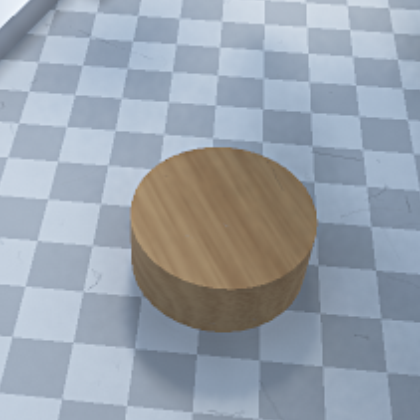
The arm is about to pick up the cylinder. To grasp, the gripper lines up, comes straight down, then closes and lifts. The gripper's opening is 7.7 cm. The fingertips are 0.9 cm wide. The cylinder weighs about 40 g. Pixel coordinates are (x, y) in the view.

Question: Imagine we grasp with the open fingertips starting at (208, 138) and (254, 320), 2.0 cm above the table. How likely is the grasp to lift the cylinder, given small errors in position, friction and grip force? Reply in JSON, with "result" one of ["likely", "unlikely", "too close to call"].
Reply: {"result": "likely"}
